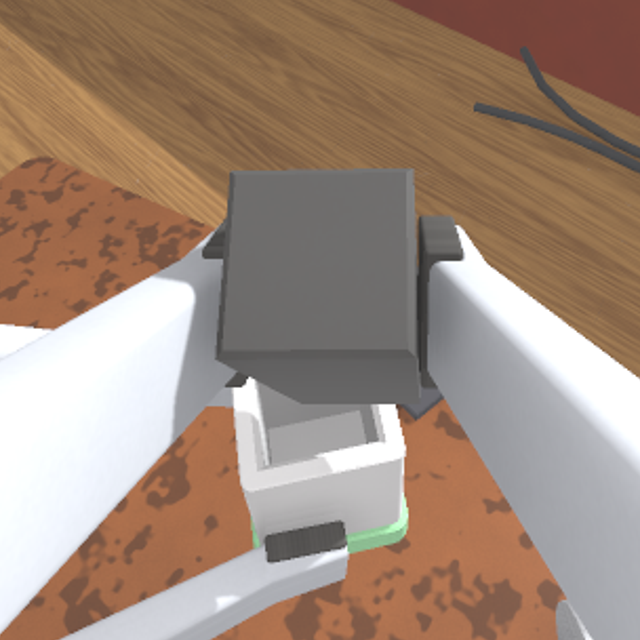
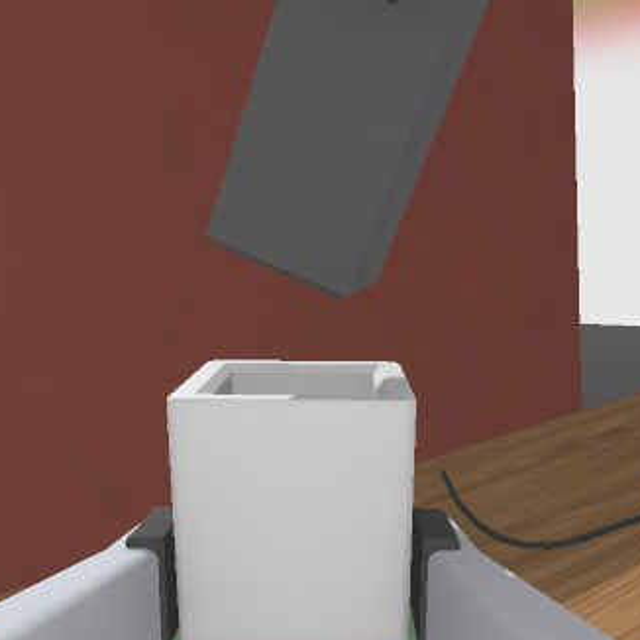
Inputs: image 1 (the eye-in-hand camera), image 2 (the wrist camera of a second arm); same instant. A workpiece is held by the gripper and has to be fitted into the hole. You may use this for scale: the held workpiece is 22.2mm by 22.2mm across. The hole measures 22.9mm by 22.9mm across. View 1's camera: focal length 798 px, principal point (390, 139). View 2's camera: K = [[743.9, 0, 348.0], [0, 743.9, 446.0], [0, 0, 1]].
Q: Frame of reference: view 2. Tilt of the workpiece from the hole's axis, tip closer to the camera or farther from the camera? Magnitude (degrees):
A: 9 degrees farther
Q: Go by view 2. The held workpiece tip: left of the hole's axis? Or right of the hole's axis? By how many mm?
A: 0.1 mm left
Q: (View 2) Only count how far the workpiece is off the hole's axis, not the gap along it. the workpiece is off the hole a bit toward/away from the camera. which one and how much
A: away, 10.7 mm
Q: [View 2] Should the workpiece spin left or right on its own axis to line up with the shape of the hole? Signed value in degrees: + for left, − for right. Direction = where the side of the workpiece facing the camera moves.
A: -13
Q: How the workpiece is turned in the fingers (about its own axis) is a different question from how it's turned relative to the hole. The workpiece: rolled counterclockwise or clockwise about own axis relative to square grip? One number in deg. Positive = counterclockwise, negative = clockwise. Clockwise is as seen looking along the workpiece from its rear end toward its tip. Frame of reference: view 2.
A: 1
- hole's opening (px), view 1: (312, 396)
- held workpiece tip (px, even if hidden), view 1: (362, 344)
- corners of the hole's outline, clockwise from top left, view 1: (251, 358), (357, 337), (379, 438), (263, 463)
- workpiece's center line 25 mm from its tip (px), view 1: (350, 323)
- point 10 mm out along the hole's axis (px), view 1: (309, 373)
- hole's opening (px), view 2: (298, 377)
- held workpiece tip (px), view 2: (296, 265)
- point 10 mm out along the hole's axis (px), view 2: (297, 308)
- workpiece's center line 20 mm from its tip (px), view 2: (342, 135)
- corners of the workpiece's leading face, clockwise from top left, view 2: (212, 242), (259, 236), (368, 284), (340, 299)
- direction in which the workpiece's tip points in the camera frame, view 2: [-0.36, 0.86, 0.37]
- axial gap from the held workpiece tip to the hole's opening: 15.7 mm
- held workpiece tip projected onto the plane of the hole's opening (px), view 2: (297, 365)
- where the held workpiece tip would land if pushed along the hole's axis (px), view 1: (363, 383)
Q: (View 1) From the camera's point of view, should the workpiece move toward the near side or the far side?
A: Toward the near side.
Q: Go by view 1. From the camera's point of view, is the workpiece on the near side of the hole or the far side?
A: The far side.
